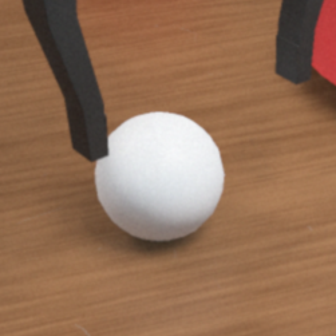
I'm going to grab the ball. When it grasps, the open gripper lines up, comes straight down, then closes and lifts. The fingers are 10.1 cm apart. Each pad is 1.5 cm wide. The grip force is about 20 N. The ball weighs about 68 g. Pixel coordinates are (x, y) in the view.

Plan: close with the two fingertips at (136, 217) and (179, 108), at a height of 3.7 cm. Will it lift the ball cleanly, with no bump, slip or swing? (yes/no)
yes
